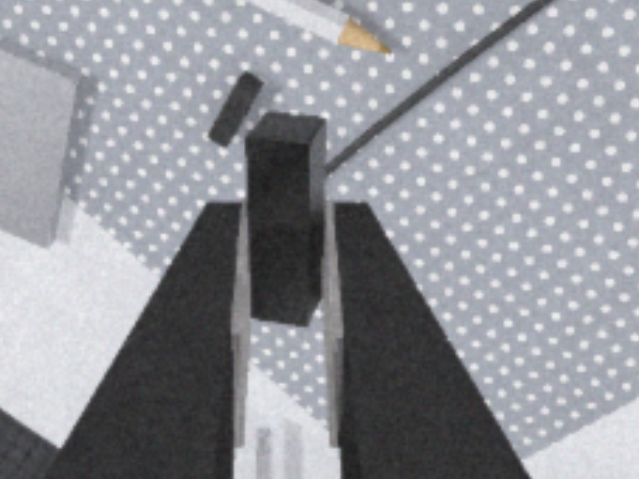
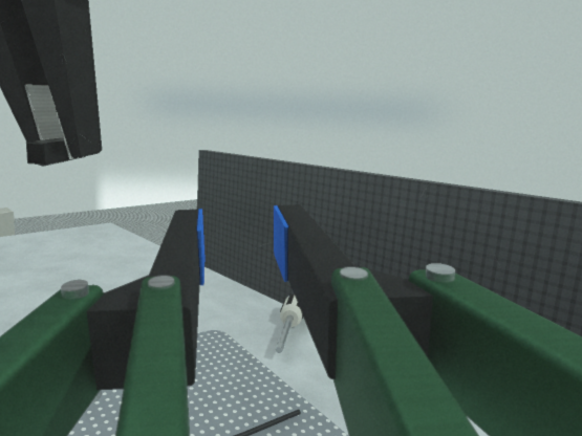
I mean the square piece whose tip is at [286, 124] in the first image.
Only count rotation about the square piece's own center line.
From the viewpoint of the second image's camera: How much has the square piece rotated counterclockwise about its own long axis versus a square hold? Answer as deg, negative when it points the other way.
-16
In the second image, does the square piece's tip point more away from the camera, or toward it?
Toward
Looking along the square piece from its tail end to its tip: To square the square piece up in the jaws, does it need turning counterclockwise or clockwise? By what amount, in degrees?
16° clockwise
